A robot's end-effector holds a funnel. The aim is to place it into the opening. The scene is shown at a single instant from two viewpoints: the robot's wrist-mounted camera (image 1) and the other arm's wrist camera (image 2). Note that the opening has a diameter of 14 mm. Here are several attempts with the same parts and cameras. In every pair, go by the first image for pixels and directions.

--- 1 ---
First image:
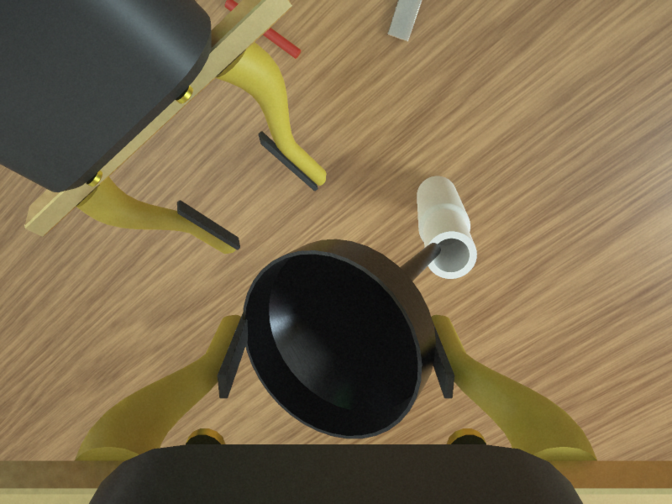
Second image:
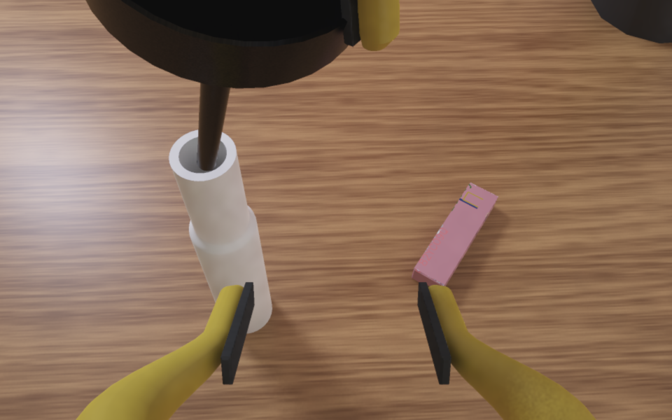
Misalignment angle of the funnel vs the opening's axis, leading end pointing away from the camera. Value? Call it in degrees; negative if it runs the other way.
6

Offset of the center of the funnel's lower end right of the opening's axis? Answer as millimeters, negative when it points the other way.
-5.8
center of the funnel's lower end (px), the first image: (434, 249)
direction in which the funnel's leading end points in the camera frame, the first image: [0.46, -0.26, 0.85]

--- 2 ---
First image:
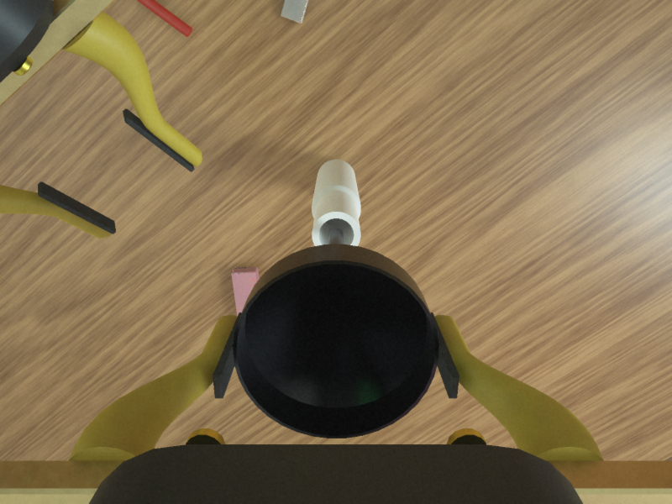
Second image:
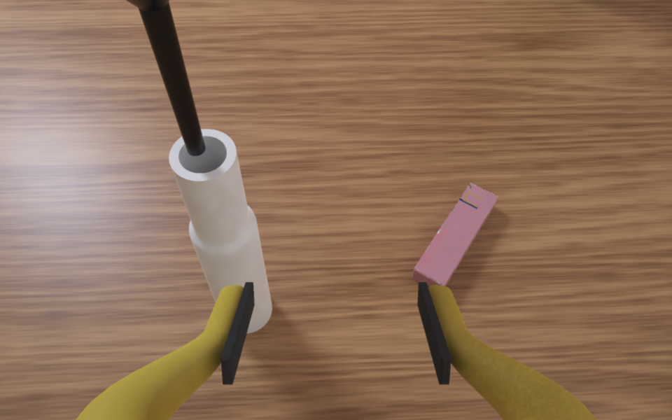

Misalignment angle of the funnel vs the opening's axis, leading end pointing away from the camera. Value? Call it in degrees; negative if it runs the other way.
0

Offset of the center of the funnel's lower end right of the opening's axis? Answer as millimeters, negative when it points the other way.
-0.1
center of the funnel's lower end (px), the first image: (336, 234)
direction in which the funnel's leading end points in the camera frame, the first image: [0.00, -0.34, 0.94]

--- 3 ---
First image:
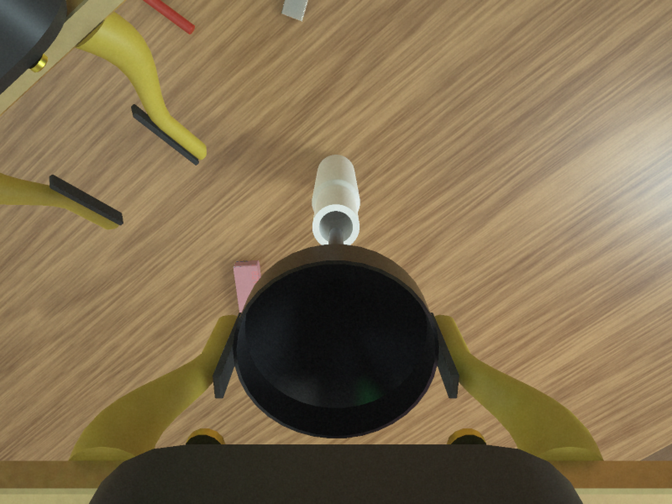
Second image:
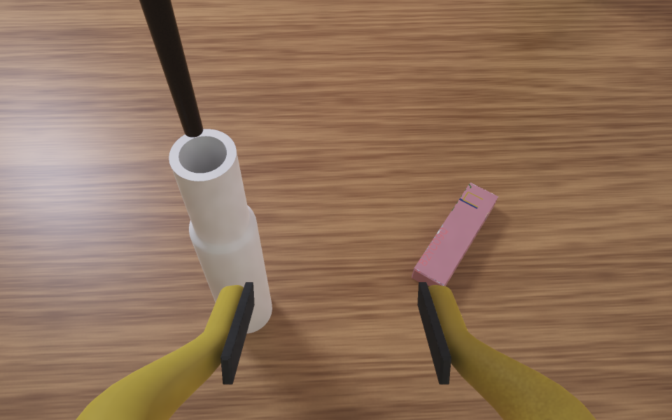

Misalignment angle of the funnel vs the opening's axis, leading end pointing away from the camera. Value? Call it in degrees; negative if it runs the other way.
0

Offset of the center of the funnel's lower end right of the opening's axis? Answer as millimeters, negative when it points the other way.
0.0
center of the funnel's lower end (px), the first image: (336, 234)
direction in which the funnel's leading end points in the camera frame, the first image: [0.00, -0.34, 0.94]
